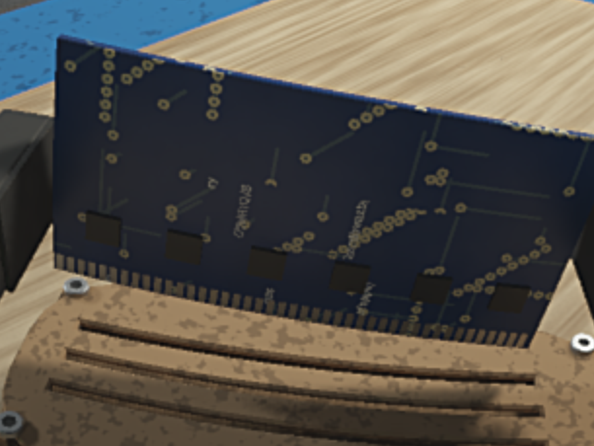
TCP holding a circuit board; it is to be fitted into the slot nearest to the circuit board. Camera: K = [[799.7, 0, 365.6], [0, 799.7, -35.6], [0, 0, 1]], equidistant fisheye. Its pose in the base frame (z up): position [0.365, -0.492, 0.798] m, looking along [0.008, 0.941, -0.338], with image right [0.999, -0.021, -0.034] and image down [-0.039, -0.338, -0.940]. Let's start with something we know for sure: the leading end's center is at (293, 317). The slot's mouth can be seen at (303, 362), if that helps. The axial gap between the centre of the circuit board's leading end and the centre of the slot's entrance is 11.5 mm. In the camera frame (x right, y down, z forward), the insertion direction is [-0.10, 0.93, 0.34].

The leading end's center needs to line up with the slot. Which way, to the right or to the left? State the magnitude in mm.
Right, 3 mm
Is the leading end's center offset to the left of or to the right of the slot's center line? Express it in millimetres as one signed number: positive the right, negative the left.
-3
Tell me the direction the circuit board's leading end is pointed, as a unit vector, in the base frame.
[-0.24, 0.00, -0.97]
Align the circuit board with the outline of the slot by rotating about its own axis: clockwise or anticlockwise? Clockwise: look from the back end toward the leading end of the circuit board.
Clockwise
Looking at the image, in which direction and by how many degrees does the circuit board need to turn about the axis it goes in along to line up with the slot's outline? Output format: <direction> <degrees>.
clockwise 3
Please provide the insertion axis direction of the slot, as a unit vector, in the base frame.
[-0.13, 0.01, -0.99]
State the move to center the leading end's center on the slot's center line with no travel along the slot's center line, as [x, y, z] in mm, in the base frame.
[2.5, -0.5, -0.3]
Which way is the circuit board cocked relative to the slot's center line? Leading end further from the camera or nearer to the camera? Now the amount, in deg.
Nearer, 1°
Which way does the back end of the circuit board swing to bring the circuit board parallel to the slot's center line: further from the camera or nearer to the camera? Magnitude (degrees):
Nearer, 1°
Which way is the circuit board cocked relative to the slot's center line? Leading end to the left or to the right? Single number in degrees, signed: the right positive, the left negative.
-6
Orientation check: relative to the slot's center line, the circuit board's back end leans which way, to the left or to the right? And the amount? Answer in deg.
Right, 6°
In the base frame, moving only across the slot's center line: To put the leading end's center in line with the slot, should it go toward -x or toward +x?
+x
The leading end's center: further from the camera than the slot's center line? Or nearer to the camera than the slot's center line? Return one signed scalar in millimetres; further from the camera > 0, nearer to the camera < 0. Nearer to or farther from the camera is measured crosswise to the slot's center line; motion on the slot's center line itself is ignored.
1
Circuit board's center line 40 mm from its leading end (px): (334, 132)
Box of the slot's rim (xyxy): [84, 322, 528, 383]
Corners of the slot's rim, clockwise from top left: (87, 322), (527, 375), (528, 383), (84, 329)
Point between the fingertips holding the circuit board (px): (318, 192)
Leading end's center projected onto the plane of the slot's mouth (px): (290, 358)
